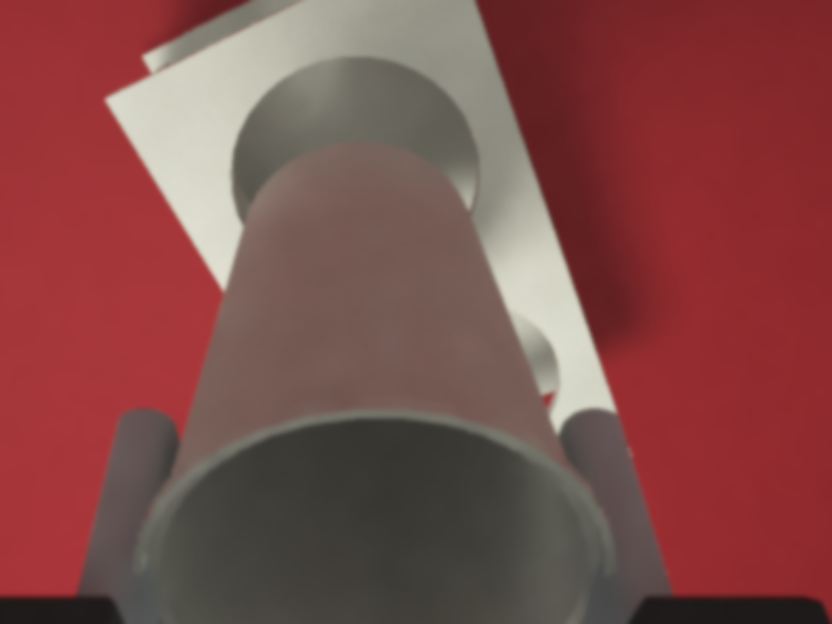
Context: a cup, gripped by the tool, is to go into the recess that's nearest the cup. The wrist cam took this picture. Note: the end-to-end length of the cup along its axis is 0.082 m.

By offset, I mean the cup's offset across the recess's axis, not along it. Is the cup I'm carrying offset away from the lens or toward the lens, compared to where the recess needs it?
It's offset away from the lens.

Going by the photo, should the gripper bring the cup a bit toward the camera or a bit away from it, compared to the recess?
A bit toward the camera, 11.6 mm.

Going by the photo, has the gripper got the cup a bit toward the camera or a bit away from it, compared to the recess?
A bit away from the camera, 11.6 mm.
